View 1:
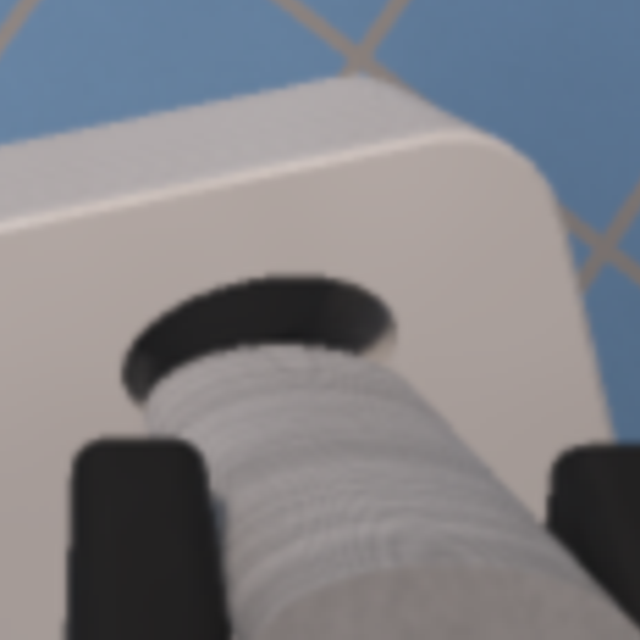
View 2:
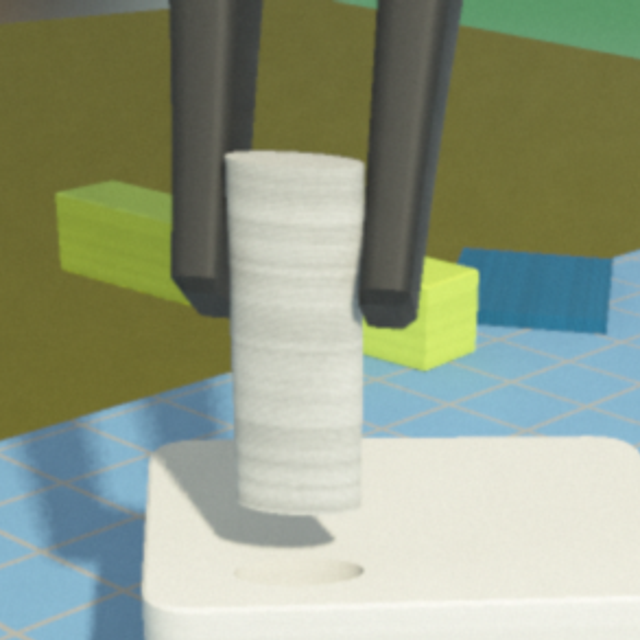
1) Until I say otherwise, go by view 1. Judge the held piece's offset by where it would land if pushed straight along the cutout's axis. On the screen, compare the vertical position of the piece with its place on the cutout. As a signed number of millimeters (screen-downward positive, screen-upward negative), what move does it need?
-1.8 mm
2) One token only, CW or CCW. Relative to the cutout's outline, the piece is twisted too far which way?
CW
